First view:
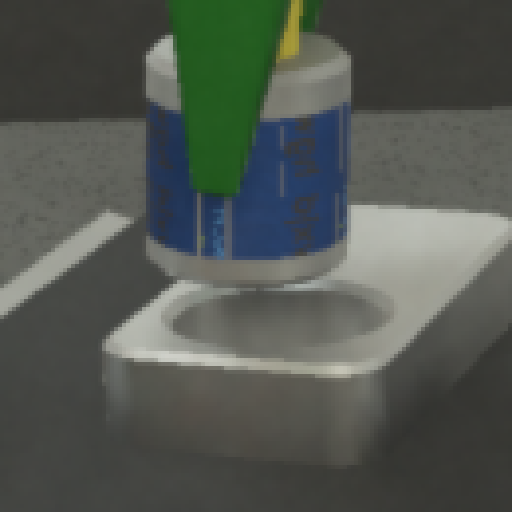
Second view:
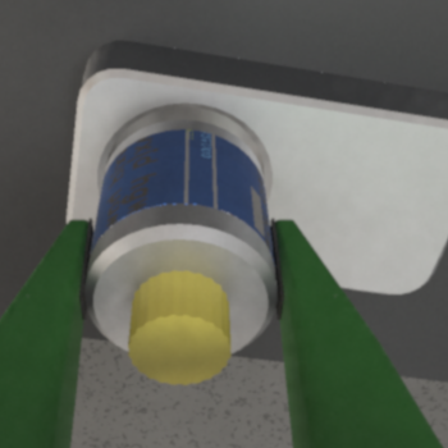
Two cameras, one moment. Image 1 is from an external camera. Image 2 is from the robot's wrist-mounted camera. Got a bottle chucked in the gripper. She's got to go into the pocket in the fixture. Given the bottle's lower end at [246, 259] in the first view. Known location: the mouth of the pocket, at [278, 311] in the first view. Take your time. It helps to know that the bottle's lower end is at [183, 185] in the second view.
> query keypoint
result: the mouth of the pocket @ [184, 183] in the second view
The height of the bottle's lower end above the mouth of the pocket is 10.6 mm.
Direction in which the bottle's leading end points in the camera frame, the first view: [0.00, 0.96, 0.29]
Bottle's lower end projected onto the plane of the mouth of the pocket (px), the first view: [248, 311]
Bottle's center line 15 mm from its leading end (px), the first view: [246, 185]
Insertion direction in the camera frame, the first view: [0.05, 0.96, 0.27]
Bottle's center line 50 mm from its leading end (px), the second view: [179, 335]
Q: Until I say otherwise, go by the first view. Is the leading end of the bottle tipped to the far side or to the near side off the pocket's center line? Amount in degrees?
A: Far side, 1 degree
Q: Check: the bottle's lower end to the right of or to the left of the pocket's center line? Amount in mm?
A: Left, 6 mm
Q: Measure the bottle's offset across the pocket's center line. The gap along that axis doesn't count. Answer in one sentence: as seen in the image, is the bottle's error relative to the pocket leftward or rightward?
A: Its error is leftward.
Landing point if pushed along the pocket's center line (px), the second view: [183, 163]
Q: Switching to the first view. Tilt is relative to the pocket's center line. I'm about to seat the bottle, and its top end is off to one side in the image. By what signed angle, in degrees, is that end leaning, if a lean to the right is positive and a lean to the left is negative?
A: 3°
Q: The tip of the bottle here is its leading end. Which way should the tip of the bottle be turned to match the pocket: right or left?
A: Right
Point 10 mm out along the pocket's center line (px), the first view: [276, 262]
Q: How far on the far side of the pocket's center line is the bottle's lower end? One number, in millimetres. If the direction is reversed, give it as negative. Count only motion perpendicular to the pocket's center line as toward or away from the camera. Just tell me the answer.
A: 1
